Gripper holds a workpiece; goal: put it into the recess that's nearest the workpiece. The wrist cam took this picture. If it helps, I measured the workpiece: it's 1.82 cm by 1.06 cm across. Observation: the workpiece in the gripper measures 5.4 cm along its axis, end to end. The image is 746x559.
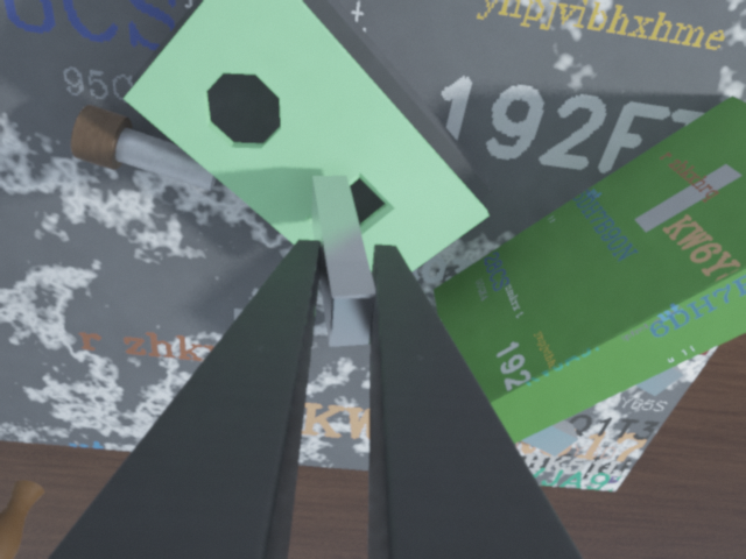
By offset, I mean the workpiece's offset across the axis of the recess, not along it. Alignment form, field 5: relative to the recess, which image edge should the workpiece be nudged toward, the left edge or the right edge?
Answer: Right edge
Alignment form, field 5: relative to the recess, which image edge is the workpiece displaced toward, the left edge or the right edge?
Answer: Left edge
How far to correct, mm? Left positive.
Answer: -7.4 mm
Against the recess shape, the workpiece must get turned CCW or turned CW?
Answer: CW
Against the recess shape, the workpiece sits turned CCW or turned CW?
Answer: CCW
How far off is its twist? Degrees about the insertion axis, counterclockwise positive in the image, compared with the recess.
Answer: +43
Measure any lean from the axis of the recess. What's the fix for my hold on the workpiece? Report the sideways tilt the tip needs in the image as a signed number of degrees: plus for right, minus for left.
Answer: 9°
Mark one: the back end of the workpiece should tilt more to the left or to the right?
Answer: left
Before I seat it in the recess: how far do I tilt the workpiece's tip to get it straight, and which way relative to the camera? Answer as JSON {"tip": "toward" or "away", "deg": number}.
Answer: {"tip": "away", "deg": 7}
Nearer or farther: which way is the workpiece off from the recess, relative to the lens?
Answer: Nearer
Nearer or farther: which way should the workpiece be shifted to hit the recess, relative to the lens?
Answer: Farther
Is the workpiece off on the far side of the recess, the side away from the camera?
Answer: No
